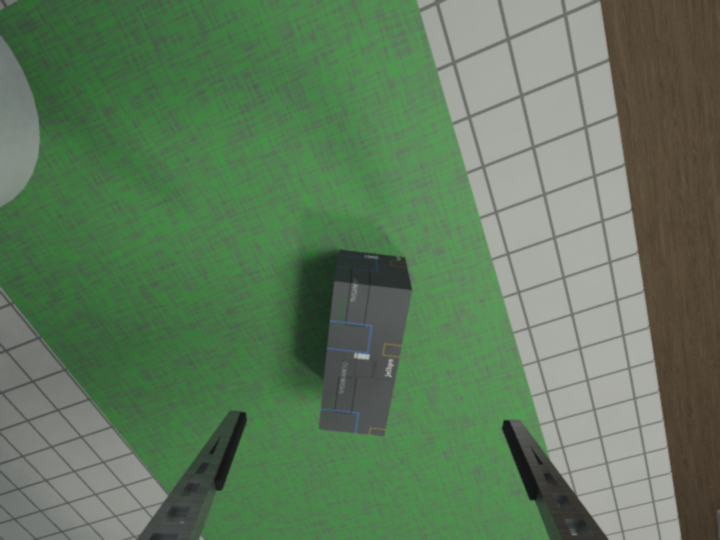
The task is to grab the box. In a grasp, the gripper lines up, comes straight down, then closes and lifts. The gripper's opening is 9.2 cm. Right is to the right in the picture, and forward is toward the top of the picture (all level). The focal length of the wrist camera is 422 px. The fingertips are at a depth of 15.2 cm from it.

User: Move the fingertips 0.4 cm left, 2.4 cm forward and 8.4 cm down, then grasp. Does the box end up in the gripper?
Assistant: Yes

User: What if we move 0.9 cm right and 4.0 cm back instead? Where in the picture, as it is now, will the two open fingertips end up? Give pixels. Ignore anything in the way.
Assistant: (281, 494) and (512, 501)

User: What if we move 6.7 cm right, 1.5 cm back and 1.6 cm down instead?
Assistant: (425, 418) and (651, 425)

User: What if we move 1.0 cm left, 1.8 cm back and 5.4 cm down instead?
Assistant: (259, 365) and (445, 370)

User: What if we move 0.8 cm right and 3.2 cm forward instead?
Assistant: (260, 340) and (539, 348)

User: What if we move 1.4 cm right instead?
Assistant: (286, 416) and (542, 424)

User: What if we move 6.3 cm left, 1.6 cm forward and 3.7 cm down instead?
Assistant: (119, 322) and (334, 329)

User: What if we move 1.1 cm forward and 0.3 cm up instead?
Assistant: (241, 398) and (509, 406)

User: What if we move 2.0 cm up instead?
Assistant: (230, 460) and (520, 469)
